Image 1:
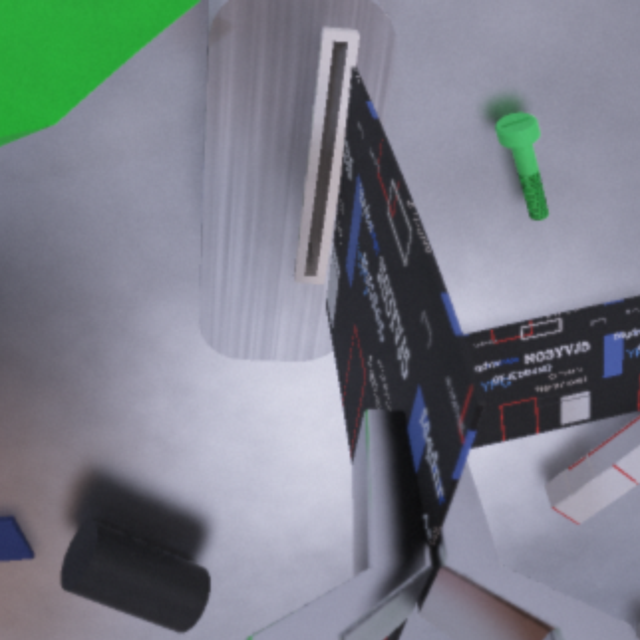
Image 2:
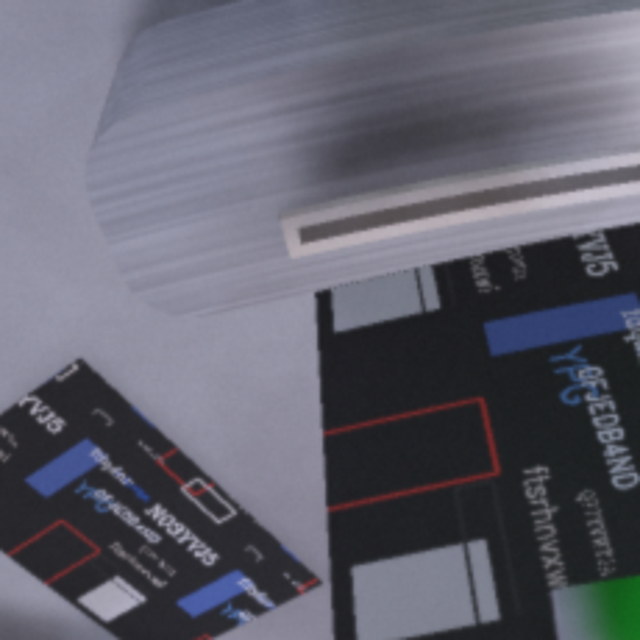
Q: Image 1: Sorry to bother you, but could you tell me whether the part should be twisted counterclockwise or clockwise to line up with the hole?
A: Clockwise
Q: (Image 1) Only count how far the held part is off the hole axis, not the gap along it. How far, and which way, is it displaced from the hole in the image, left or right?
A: 1.6 mm right
